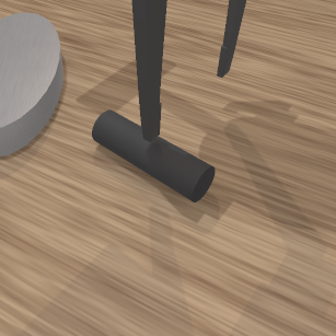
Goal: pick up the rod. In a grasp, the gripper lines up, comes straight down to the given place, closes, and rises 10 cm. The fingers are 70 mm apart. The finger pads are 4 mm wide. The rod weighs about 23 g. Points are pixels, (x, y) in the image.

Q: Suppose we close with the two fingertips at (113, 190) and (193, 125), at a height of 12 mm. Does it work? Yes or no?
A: Yes
